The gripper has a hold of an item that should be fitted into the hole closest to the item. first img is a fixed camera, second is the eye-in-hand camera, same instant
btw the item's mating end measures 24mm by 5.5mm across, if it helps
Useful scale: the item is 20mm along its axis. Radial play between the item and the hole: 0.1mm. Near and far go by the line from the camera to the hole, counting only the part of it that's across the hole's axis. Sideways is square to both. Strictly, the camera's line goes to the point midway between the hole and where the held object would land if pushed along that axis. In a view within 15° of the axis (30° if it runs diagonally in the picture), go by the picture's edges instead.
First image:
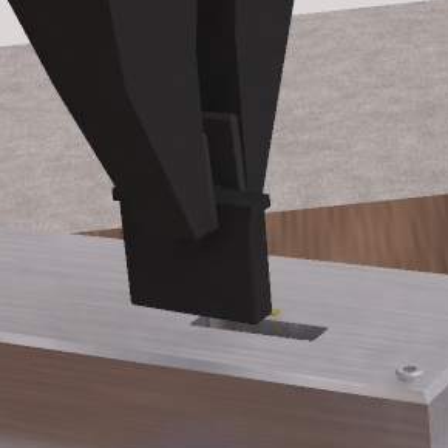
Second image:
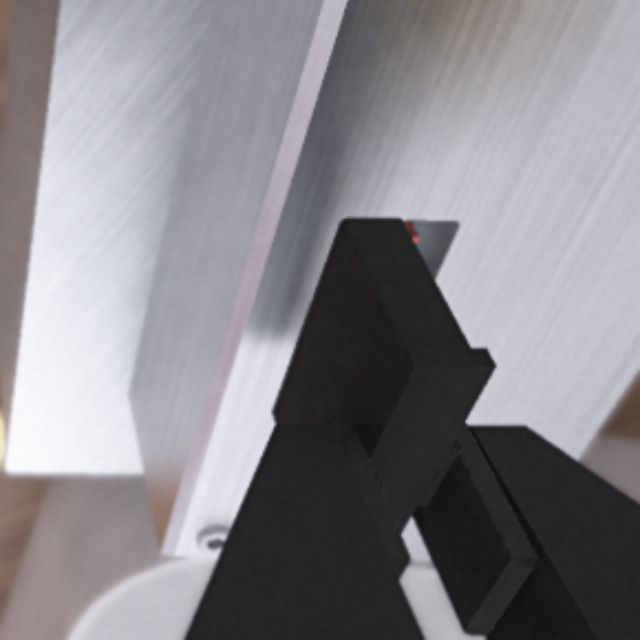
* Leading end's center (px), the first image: [201, 309]
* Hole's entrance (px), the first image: [258, 326]
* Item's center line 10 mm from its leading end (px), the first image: [195, 251]
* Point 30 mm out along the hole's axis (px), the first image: [236, 153]
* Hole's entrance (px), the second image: [387, 323]
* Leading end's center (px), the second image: [330, 323]
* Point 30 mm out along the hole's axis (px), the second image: [500, 545]
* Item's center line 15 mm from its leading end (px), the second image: [376, 436]
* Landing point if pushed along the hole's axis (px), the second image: [313, 284]
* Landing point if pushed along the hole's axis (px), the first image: [206, 344]
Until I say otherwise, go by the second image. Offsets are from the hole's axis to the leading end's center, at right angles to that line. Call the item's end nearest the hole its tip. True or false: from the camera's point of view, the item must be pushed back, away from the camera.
True
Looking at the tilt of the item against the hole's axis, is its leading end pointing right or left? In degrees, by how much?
1 degree right
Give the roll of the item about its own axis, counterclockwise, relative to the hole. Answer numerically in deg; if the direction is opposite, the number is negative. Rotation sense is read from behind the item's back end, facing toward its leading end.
1
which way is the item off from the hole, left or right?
left
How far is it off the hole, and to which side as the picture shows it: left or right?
4.6 mm to the left
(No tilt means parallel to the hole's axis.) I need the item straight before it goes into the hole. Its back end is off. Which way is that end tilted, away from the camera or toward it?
Away from the camera.
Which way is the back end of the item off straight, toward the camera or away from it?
Away from the camera, by 2°.
